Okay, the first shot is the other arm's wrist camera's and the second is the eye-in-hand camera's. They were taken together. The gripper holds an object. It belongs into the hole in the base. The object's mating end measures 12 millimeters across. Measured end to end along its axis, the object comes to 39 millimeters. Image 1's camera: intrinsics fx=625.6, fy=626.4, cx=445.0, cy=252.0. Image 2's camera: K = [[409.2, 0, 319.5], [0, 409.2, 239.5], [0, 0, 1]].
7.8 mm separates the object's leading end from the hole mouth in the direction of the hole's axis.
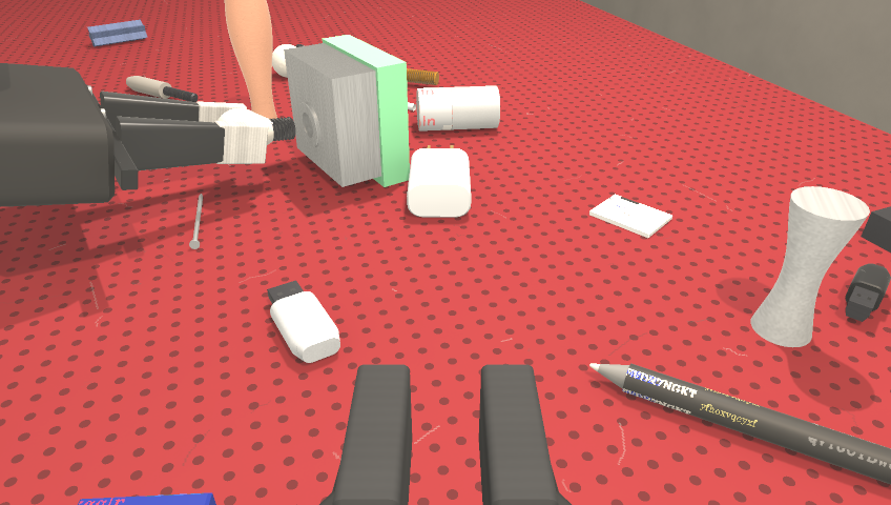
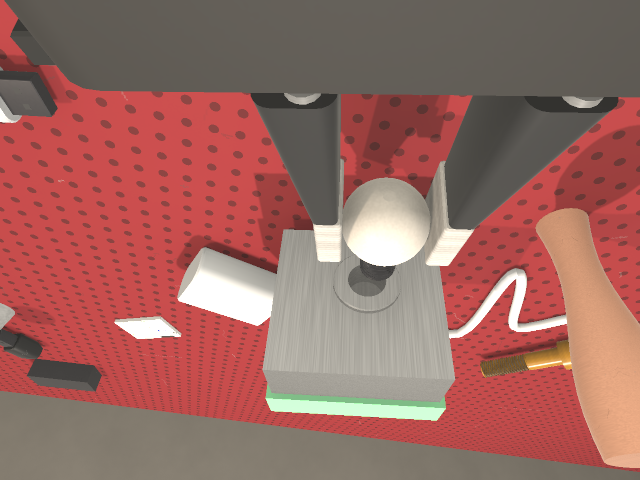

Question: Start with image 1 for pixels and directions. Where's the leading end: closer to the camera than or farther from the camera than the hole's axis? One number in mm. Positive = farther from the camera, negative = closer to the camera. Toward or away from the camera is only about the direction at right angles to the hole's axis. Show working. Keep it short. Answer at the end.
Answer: Image 1: leading end at [291, 128], hole at [307, 125]
Image 2: leading end at [377, 265], hole at [367, 279]
Let g be the gap along the axis, d the offset away from image 1's camera, and s the offset downward in image 1
s ≈ -0.3 mm
In image 1 it looks 8.4 mm out along the axis: 0.94 g + 0.33 d = 8.4
In image 2 it looks 2.8 mm across the axis (right is positive): 0.88 d - 0.48 s = 2.8
Solving: g = 7.9 mm, d = 3.0 mm
So: 3.0

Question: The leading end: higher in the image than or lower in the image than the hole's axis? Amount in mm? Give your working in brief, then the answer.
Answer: Leading end at [291, 128], hole at [307, 125]
Gap along the axis ≈ 7.8 mm
Pushed straight in, it lands at [305, 124]
Its miss has a component of 0.6 px up in the image
Scale that way ≈ 1.96 px/mm
Offset = 0.6 / 1.96 = 0.3 mm
So: 0.3 mm higher

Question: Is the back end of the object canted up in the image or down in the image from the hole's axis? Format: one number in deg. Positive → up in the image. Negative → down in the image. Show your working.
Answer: Leading end at [291, 128]
10 mm back along its center line: [273, 129]
If it were straight, that would be at [273, 132]
The difference has a component of 2.2 px up in the image
At about 2.01 px/mm, that's 2.2 / 2.01 = 1.1 mm
Its back end leans asin(1.1 / 10) = 6° that way, so its leading end points down in the image
So: 6
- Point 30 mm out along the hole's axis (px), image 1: [251, 137]
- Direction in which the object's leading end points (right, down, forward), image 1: [0.82, -0.20, 0.53]
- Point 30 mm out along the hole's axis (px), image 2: [373, 224]
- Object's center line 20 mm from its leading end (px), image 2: [382, 234]
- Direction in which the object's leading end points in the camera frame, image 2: [0.04, 0.51, 0.86]
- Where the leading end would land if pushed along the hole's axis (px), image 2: [375, 278]

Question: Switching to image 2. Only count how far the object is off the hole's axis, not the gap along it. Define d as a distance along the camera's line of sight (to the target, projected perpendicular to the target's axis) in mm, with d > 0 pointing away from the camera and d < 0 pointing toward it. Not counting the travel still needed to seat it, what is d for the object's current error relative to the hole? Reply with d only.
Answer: 1.2

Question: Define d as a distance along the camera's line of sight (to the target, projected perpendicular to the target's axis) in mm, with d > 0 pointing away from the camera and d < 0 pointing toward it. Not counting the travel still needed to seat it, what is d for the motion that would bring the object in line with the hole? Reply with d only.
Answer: -1.2
